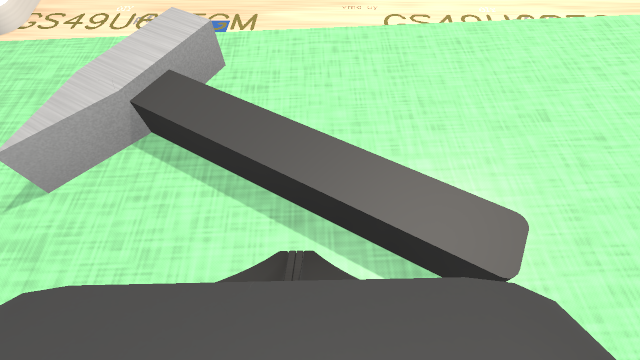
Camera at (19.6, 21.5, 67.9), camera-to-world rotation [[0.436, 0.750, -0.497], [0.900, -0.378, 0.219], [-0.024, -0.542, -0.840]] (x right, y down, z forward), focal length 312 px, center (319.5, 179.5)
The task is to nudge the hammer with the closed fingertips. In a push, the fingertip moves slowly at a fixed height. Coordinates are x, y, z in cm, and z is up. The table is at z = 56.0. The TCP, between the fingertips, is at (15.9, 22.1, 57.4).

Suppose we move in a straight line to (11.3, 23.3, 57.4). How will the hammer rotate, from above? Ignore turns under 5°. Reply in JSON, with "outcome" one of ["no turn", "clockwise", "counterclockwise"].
{"outcome": "counterclockwise"}

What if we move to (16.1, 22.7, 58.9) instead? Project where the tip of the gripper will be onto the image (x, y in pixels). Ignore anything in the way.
(312, 241)
